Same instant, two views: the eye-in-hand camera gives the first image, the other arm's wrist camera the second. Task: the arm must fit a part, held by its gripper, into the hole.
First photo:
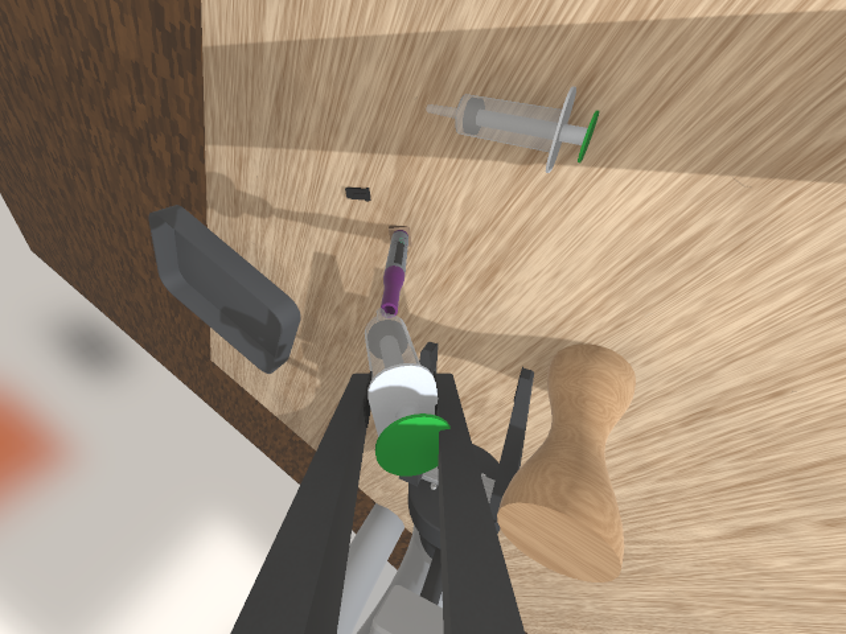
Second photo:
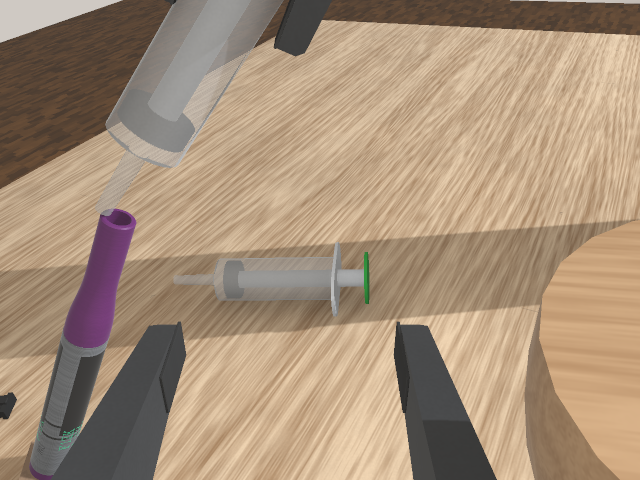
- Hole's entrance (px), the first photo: (388, 311)
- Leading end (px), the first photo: (380, 311)
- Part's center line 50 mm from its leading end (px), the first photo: (393, 361)
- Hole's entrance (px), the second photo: (118, 218)
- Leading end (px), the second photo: (102, 210)
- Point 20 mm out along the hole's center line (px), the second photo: (135, 158)
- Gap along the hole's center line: 1 mm
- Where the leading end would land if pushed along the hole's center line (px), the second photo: (102, 212)
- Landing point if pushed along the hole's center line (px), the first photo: (380, 311)
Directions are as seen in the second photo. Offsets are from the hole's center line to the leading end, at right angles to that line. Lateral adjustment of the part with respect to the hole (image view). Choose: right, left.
Right
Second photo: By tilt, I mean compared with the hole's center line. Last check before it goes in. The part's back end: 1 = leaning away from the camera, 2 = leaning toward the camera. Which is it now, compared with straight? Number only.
1
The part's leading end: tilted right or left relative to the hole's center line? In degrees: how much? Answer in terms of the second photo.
Left, 13 degrees
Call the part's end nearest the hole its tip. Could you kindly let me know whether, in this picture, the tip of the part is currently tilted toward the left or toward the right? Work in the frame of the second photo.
The tip is tilted toward the left.
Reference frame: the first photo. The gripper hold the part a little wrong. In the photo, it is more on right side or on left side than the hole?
Left side
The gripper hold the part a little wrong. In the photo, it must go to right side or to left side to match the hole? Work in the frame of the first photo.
Right side
